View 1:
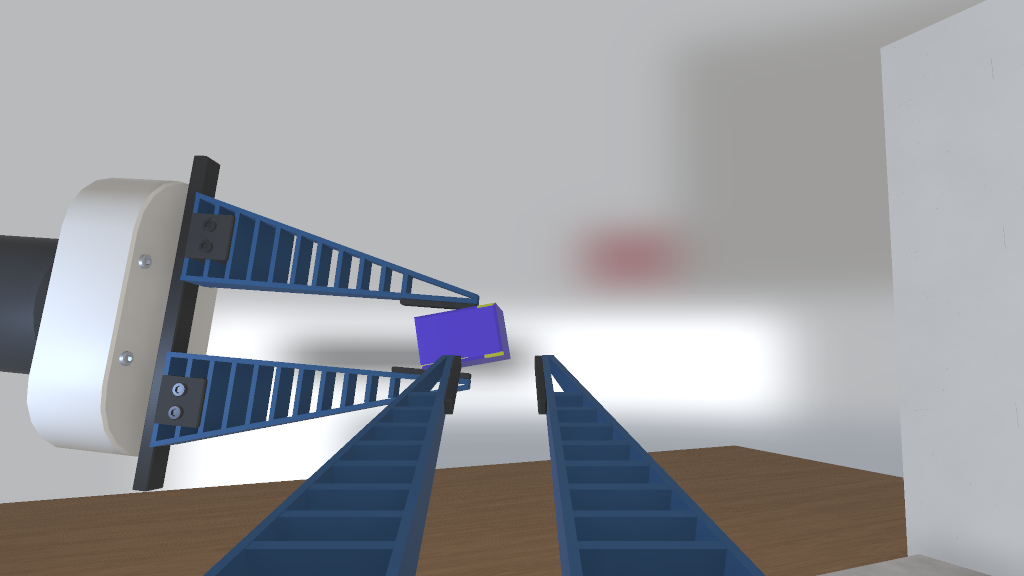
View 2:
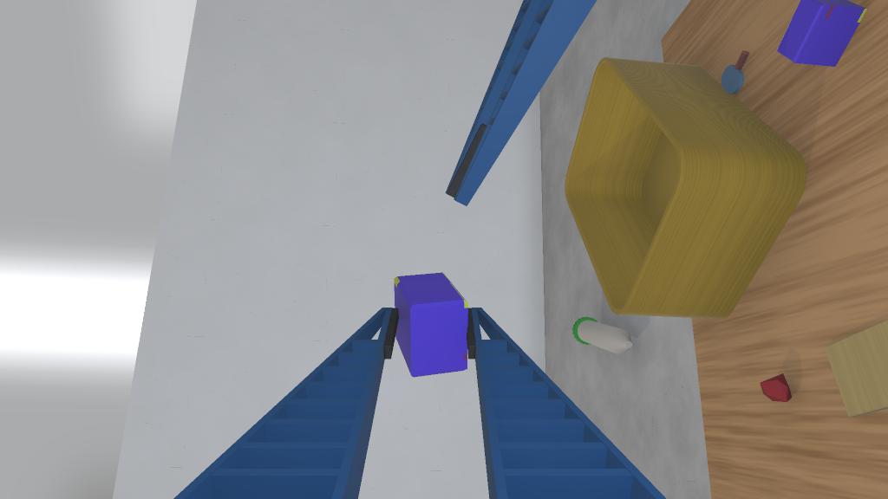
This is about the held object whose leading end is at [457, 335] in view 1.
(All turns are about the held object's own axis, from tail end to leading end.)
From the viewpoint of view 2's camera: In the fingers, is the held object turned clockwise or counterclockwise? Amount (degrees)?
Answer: 15 deg counterclockwise
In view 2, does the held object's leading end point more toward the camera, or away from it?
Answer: Toward
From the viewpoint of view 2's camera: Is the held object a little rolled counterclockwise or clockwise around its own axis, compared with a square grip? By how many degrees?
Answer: 15 deg counterclockwise
